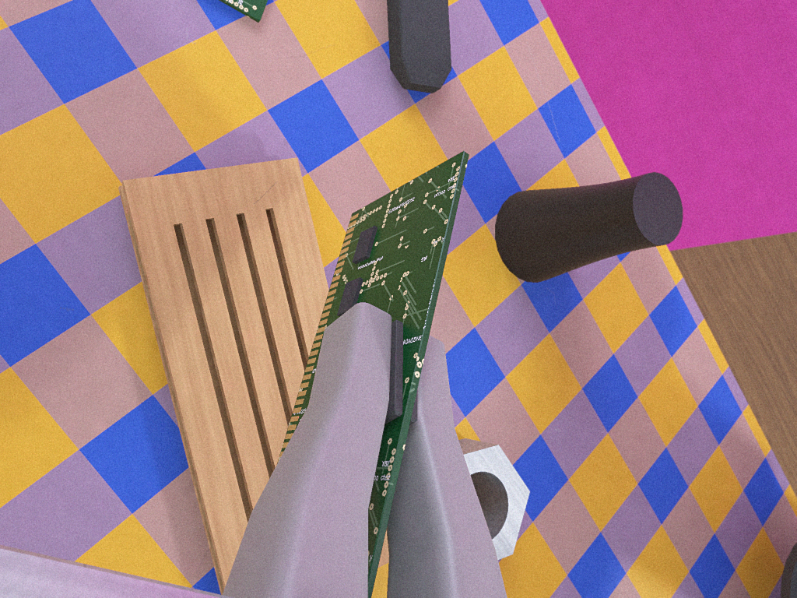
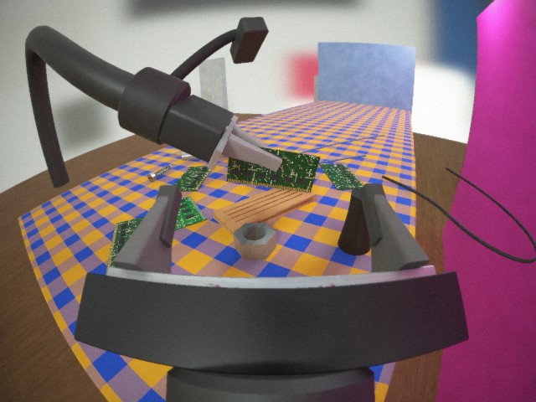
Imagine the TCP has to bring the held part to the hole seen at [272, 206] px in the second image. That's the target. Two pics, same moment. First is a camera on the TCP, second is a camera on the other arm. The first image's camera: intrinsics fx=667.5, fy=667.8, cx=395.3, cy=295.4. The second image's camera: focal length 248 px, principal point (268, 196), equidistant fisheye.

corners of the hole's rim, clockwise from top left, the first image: (266, 215), (274, 214), (352, 538), (345, 541)
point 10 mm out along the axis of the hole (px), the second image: (271, 198)
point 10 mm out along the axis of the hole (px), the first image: (325, 381)
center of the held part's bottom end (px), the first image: (305, 379)
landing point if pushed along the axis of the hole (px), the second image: (269, 202)
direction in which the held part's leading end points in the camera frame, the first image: [-0.60, 0.21, 0.77]
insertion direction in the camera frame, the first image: [-0.49, 0.07, 0.87]
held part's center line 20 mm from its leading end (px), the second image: (272, 170)
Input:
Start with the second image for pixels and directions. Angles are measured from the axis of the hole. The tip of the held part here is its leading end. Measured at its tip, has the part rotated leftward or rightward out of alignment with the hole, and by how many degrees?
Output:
Leftward, 11°
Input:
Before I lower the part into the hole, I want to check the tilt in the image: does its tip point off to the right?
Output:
No
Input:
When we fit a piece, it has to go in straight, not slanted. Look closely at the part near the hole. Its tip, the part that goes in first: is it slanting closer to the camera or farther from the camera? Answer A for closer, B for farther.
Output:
B
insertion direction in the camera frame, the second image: [0.04, 0.88, 0.46]
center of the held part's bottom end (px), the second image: (269, 187)
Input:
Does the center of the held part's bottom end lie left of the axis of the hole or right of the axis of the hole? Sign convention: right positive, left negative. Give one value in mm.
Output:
-2.5
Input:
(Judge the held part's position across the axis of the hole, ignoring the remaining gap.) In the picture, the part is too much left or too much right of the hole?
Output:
Too much left
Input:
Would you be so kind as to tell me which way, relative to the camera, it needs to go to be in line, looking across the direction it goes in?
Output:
Toward the camera
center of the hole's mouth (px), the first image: (310, 379)
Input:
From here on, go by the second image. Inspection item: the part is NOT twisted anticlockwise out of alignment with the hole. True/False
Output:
True
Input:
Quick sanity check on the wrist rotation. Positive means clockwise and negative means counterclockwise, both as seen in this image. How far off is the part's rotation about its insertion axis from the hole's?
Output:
37°
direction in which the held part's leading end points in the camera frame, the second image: [-0.16, 0.84, 0.52]
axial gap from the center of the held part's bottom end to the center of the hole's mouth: 19.1 mm
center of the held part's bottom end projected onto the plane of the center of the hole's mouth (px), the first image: (277, 376)
